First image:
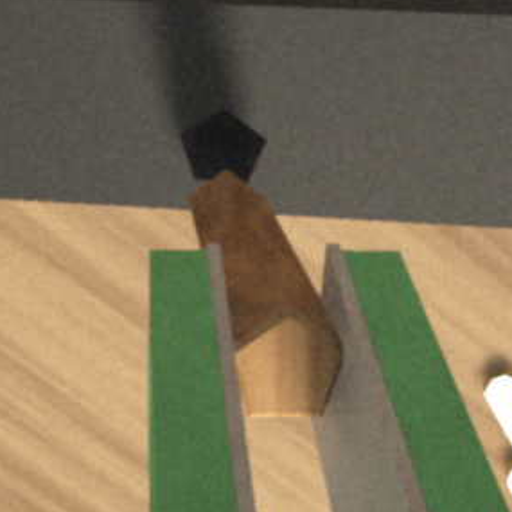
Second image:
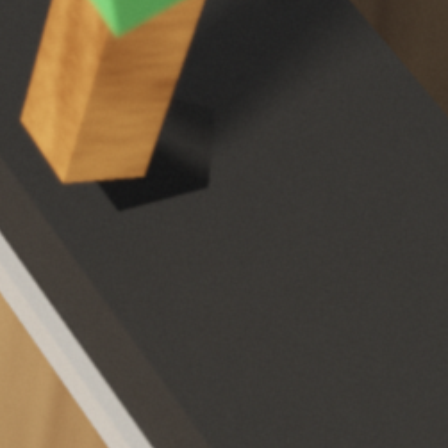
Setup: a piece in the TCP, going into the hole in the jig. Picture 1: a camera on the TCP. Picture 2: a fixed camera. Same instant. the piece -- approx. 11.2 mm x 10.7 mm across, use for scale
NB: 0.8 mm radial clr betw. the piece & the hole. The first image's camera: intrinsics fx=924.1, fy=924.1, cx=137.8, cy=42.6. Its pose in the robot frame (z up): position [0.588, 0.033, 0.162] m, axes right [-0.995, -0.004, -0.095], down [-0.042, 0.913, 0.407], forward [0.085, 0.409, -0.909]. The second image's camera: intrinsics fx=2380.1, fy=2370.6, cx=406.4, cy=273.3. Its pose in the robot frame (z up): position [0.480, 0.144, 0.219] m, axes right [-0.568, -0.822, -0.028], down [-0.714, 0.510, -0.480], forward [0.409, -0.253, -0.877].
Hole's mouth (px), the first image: x=222, y=149
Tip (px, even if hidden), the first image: x=225, y=207
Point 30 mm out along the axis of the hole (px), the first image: x=219, y=277
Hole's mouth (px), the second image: x=148, y=147
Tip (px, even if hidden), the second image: x=89, y=136
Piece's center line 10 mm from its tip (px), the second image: x=111, y=66
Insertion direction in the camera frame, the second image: [0.03, 0.48, 0.88]
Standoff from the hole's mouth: 8 mm
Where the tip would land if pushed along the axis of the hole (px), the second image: x=102, y=182
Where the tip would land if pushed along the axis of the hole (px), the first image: x=225, y=179
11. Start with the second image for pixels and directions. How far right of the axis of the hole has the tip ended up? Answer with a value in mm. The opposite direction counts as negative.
-5
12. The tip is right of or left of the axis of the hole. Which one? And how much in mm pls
Left, 5 mm
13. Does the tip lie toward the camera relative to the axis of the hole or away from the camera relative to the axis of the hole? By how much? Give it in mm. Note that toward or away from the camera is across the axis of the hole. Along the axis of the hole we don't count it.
Toward, 2 mm
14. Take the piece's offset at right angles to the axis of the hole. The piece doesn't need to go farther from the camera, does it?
Yes, it does.
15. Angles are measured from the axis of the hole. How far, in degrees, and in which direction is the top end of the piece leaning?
19° to the right
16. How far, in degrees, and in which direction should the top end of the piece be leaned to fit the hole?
19° to the left
